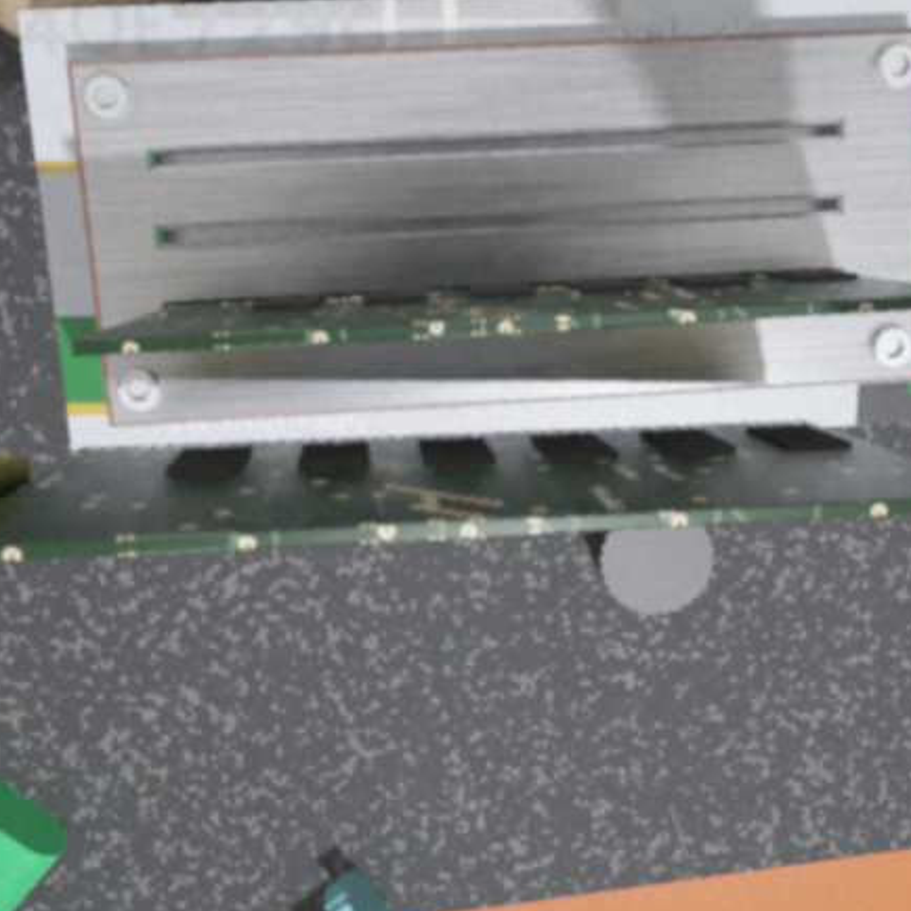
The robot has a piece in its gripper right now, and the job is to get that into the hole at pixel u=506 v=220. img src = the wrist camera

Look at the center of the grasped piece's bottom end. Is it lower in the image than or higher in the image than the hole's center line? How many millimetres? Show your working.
Leading end at (457, 437), hole at (506, 220)
Gap along the axis ≈ 13.9 mm
Pushed straight in, it lands at (455, 418)
Its miss has a component of 198.0 px down in the image
Scale that way ≈ 6.95 px/mm
Offset = 198.0 / 6.95 = 28.5 mm
Answer: lower, 28.5 mm
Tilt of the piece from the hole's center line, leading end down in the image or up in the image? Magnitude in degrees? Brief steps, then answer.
Leading end at (457, 437)
30 mm back along its center line: (484, 484)
If it were straight, that would be at (465, 495)
The difference has a component of 9.9 px up in the image
At about 9.15 px/mm, that's 9.9 / 9.15 = 1.1 mm
Its tail end leans asin(1.1 / 30) = 2° that way, so its leading end points down in the image
Answer: down, 2 degrees
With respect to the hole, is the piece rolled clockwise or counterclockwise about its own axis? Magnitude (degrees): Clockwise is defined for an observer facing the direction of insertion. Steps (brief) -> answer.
Across its leading end, its midline runs from (101, 451) to (785, 425)
Matched to the hole, that would run from (102, 464) to (785, 413)
So it's rolled about 2° clockwise
Answer: clockwise, 2 degrees
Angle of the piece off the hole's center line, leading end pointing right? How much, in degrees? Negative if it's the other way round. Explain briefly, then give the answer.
Leading end at (457, 437)
30 mm back along its center line: (484, 484)
If it were straight, that would be at (465, 495)
The difference has a component of 18.8 px right
At about 9.42 px/mm, that's 18.8 / 9.42 = 2.0 mm
Its tail end leans asin(2.0 / 30) = 4° that way, so its leading end points left
Answer: -4
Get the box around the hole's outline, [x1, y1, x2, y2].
[174, 198, 824, 243]
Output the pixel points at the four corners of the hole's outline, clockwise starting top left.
(174, 229), (824, 198), (824, 211), (176, 243)
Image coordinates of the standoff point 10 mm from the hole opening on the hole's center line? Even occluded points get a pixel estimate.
(511, 220)
